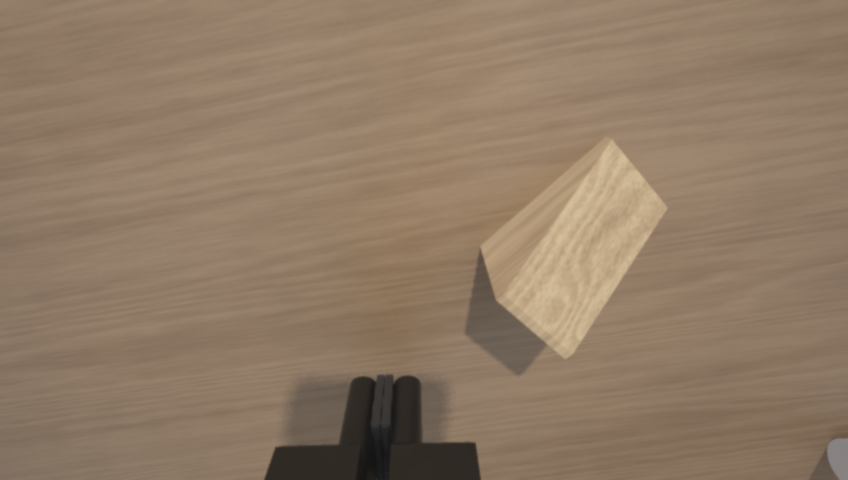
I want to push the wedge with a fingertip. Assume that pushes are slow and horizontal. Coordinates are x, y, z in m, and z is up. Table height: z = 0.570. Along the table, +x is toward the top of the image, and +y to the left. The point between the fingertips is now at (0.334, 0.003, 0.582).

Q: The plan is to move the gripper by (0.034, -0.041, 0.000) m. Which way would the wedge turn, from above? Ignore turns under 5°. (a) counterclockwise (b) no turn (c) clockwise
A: a

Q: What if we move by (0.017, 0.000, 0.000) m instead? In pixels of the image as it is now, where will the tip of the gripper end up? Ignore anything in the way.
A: (384, 355)

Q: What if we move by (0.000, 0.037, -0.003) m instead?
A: (254, 395)
